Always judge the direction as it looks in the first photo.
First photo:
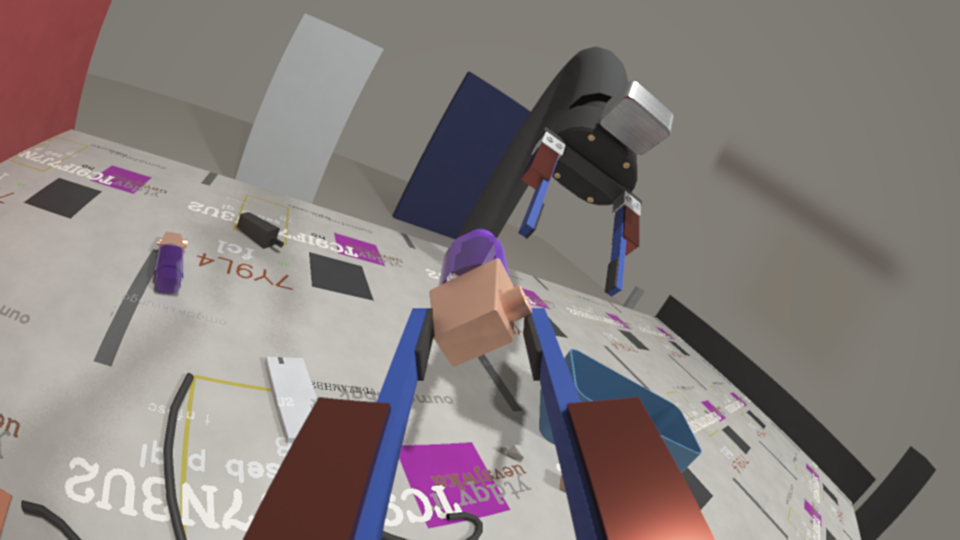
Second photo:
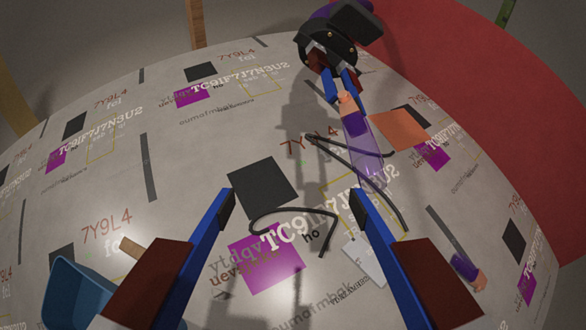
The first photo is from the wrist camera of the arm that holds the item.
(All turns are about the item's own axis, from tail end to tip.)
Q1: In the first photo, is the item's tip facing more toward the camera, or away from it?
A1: Away

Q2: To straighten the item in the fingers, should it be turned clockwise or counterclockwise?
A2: Clockwise

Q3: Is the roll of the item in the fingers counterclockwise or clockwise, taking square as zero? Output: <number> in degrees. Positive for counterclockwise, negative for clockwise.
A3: +26.6
